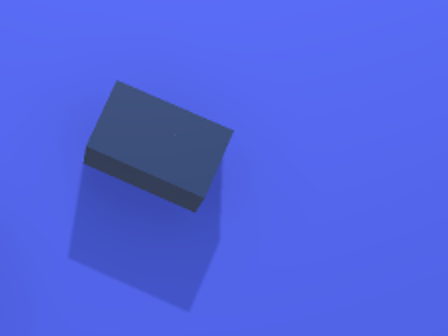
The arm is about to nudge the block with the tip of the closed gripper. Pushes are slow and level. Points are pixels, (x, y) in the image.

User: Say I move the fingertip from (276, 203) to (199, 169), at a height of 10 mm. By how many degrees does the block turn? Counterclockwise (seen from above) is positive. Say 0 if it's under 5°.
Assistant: 0
